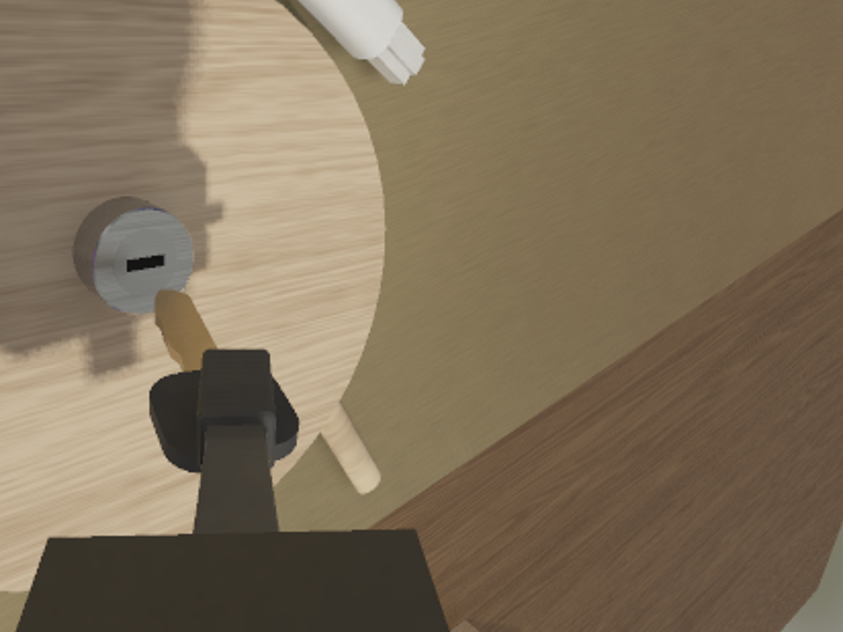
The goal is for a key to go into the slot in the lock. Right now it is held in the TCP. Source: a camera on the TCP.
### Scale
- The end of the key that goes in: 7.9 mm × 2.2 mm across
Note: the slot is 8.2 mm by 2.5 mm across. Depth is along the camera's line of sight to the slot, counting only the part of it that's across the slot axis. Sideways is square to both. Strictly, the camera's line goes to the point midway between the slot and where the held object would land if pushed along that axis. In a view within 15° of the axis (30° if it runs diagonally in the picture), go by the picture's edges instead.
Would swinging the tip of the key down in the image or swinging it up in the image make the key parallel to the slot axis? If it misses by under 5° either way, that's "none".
Down

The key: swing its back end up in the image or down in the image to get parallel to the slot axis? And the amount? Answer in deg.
16° up

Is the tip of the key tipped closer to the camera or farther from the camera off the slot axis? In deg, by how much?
5° farther
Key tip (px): (164, 294)
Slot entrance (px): (145, 263)
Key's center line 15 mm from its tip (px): (184, 335)
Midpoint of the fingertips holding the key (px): (236, 413)
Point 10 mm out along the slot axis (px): (169, 277)
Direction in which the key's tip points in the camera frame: [-0.38, -0.55, 0.75]

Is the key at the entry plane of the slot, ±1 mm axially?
No
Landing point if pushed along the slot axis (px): (142, 279)
